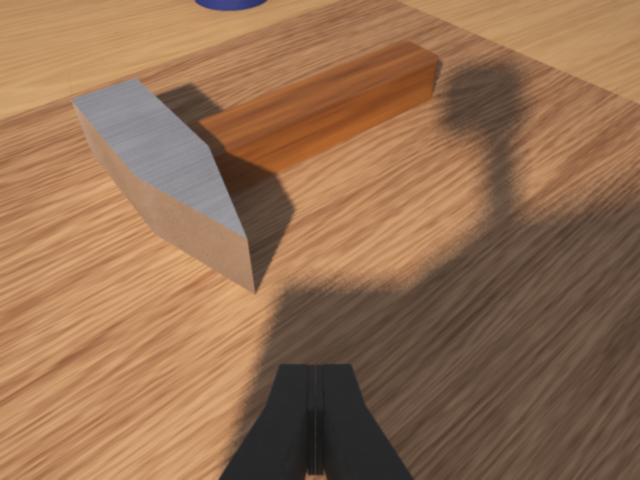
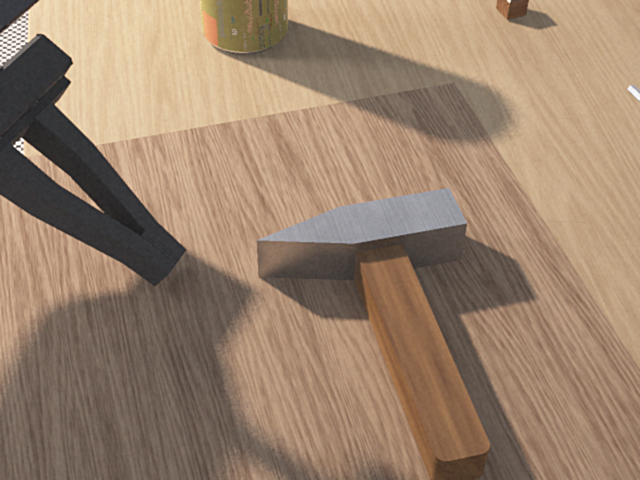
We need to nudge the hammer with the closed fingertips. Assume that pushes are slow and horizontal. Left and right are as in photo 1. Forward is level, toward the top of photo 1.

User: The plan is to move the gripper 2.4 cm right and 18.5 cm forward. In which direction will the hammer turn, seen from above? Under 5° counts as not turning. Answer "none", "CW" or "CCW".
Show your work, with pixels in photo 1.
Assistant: The push goes from (315, 393) to (360, 81).
In photo 1, it goes mostly up.
The center of mass is at (173, 162). Projected to the push's height, it's at (175, 171).
The push's line passes right of the center of mass.
Pushing up, right of the center of mass, turns it counterclockwise.
Answer: CCW

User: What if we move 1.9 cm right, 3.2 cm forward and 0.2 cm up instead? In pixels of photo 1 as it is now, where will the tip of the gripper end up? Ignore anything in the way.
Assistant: (370, 302)

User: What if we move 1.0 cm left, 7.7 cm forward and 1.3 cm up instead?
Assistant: (290, 193)
